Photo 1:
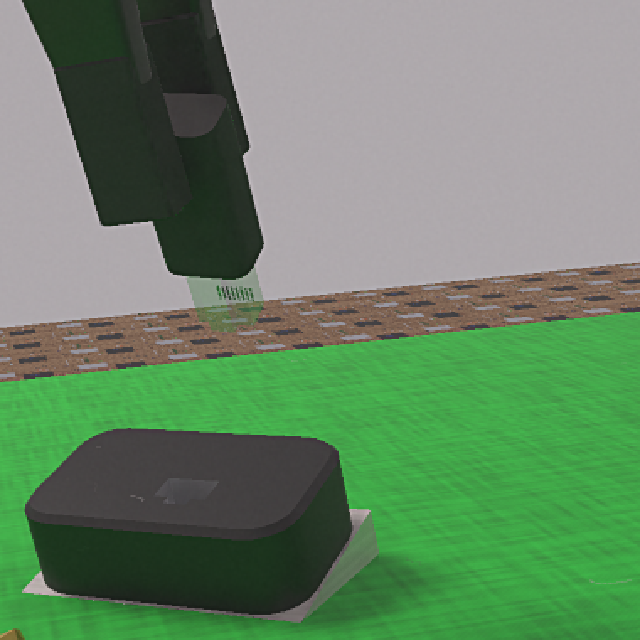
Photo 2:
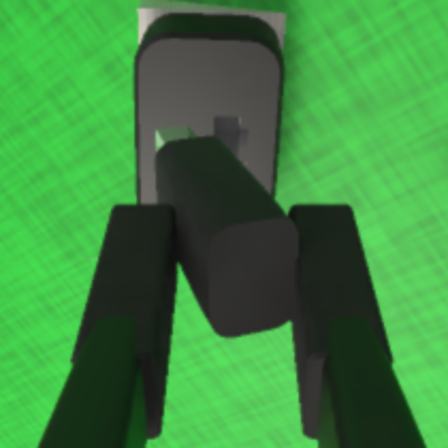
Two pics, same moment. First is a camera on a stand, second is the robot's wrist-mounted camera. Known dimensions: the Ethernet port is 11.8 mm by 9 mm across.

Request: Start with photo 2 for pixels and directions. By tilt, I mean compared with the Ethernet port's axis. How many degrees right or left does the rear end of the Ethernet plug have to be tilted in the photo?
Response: 17° left.
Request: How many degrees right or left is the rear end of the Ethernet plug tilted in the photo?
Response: 17° right.
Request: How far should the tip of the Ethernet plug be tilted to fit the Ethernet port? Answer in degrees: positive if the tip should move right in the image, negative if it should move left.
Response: +17°
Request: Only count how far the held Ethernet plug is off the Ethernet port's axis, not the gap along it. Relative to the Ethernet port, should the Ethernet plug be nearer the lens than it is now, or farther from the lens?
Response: Farther
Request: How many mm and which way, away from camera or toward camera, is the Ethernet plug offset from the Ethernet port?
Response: 12.0 mm toward the camera.
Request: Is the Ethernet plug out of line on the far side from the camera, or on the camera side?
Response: On the camera side, 12.0 mm.
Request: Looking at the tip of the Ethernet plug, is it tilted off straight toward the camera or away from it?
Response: Away
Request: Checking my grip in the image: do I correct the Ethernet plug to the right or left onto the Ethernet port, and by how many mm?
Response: Right, 11.7 mm
